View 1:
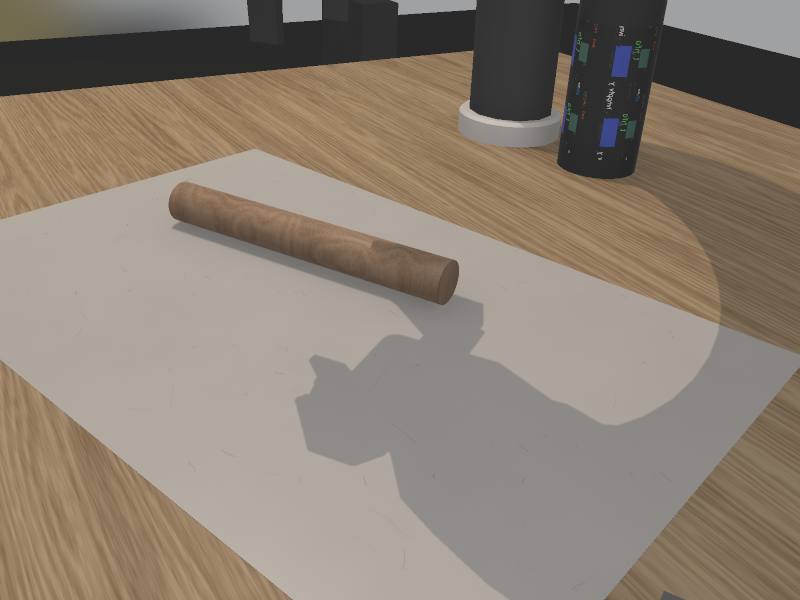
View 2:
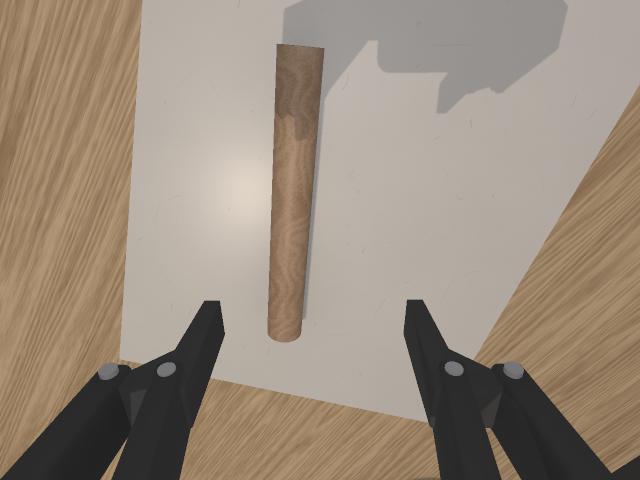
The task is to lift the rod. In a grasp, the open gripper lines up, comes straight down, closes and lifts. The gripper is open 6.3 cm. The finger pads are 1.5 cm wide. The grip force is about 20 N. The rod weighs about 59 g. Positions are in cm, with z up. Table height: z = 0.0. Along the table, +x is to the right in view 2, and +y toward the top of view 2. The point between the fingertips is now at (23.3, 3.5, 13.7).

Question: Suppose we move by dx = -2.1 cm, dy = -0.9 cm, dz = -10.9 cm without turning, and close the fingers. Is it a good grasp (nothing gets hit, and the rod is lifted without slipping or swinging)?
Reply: No.

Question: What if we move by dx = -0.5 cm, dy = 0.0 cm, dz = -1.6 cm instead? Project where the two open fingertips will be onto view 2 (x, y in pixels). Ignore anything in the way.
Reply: (218, 291) and (383, 290)

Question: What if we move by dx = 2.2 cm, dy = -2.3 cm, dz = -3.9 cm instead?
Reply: (295, 305) and (431, 305)

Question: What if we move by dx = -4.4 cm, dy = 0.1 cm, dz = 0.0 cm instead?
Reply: (95, 315) and (277, 314)

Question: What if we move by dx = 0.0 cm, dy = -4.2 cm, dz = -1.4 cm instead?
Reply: (241, 376) and (389, 376)
